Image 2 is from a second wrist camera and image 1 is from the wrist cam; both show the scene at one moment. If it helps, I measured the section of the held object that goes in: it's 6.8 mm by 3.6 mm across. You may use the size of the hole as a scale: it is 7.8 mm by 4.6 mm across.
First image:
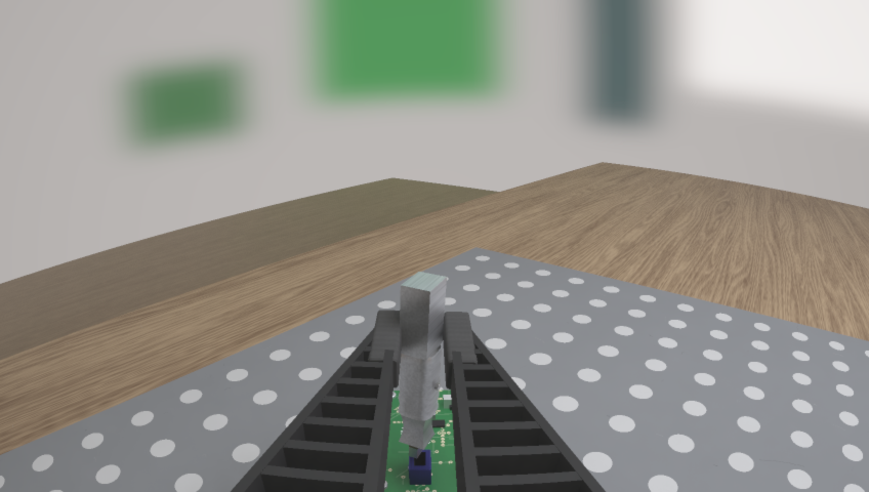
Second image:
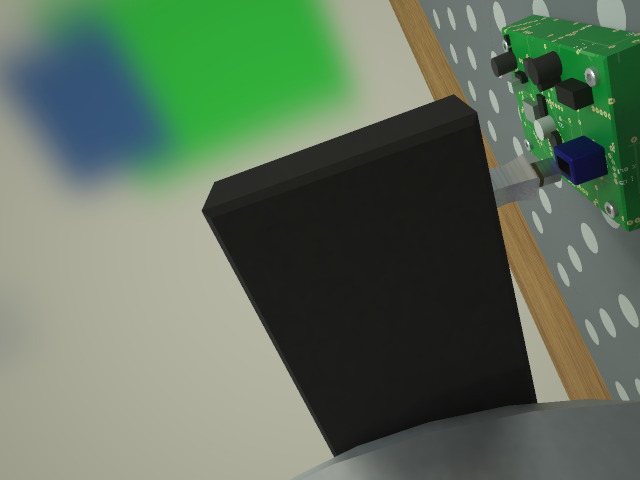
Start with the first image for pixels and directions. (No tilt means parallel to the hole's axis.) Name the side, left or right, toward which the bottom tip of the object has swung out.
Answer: left

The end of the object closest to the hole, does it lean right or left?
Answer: It leans left.

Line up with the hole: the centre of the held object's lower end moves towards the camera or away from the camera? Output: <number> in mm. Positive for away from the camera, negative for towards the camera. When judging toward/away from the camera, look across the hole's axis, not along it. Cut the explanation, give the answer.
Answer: -2.6

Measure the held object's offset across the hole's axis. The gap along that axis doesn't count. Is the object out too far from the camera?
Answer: Yes

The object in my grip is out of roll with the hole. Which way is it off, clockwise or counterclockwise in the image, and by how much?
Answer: Clockwise, by 24°.

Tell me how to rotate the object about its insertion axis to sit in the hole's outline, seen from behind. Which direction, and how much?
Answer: Counterclockwise, 24 degrees

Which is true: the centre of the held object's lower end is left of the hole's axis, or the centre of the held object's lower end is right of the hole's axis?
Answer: Left

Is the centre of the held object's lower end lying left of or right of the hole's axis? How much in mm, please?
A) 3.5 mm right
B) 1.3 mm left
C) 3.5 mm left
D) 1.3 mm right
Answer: B

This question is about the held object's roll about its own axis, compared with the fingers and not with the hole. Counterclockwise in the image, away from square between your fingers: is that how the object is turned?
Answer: No
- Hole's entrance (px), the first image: (419, 458)
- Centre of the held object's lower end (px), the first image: (416, 452)
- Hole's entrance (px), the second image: (563, 166)
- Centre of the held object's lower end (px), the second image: (556, 168)
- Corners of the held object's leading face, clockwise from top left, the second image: (552, 156), (562, 172), (561, 180), (551, 165)
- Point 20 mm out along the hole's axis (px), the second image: (496, 191)
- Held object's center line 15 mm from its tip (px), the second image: (506, 184)
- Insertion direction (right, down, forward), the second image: [0.92, -0.35, -0.18]
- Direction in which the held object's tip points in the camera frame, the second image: [0.95, -0.29, -0.15]
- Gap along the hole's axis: 1.2 mm
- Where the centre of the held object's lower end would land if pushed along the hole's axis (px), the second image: (560, 167)
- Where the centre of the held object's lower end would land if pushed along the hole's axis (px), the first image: (416, 454)
